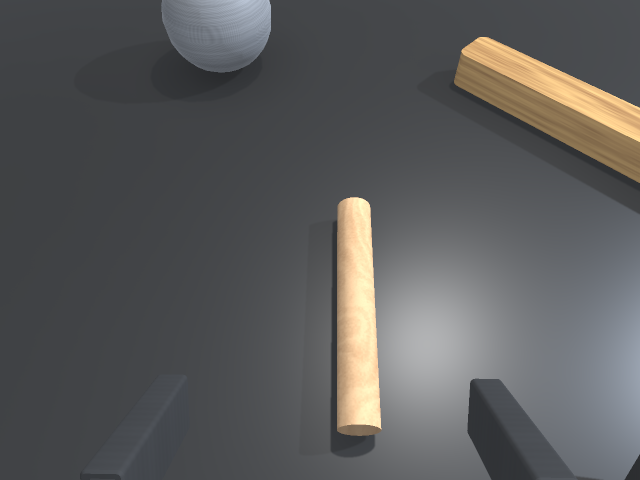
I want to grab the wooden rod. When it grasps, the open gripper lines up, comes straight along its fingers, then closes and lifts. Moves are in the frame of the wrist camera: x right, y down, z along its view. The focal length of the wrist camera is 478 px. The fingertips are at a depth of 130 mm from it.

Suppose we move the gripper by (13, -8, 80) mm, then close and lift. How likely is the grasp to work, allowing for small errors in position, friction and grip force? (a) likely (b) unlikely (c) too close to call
c
